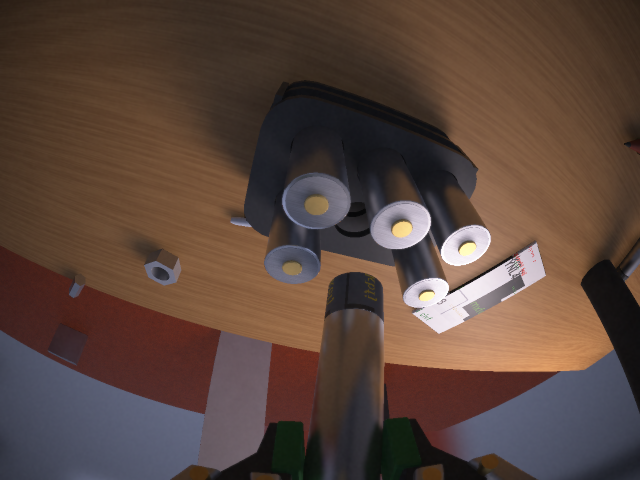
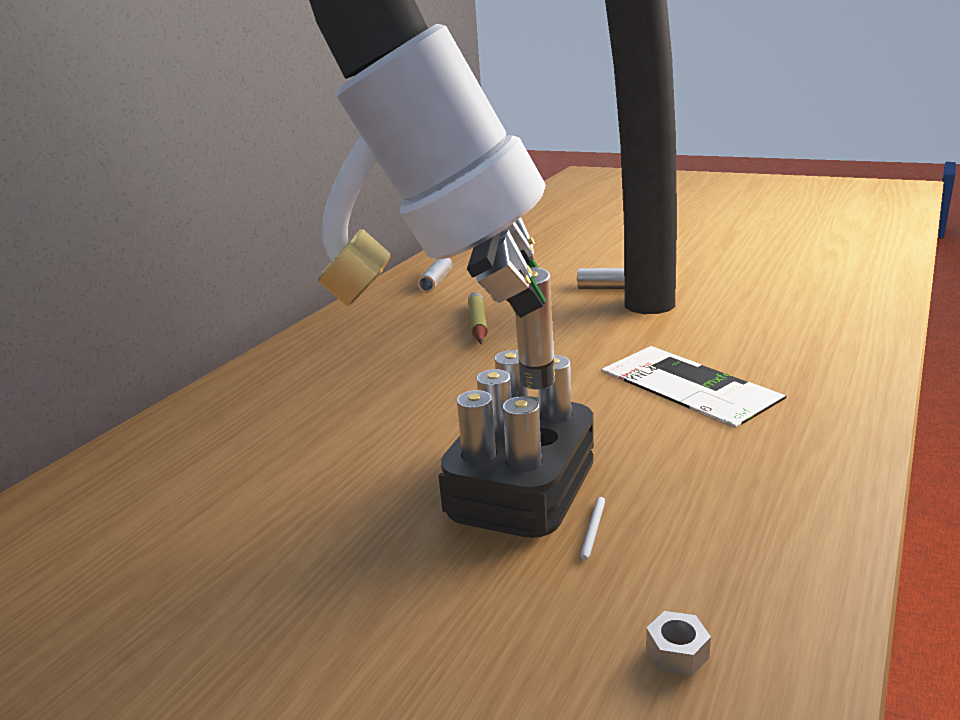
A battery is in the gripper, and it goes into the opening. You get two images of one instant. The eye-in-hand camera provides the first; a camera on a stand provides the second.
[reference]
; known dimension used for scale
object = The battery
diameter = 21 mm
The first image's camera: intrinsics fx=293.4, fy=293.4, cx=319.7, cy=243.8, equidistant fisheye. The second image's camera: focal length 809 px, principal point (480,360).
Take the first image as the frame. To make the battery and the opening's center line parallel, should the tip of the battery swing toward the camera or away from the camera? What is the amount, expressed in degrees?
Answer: Toward, 2°
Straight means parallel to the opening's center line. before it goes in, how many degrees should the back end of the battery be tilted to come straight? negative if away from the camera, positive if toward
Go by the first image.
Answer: -2°
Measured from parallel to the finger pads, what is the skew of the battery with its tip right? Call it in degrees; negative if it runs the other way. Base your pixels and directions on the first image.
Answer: 7
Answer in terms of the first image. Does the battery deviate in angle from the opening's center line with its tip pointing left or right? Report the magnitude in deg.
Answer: Right, 7°
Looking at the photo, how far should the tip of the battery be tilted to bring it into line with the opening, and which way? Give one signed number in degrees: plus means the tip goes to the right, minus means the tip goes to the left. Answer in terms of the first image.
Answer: -7°
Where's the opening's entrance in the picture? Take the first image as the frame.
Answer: (356,220)
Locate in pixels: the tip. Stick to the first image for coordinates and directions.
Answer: (355,289)
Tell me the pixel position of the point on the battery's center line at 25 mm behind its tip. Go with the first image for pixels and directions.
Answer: (352,347)
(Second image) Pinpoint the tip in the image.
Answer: (537,380)
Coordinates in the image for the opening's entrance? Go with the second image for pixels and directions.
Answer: (540,436)
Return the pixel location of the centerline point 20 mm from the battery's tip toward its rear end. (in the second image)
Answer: (535,351)
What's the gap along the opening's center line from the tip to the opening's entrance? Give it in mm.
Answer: 42 mm
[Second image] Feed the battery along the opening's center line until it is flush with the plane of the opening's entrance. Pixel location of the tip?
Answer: (540,440)
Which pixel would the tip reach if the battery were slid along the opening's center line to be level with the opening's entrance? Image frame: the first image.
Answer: (348,220)
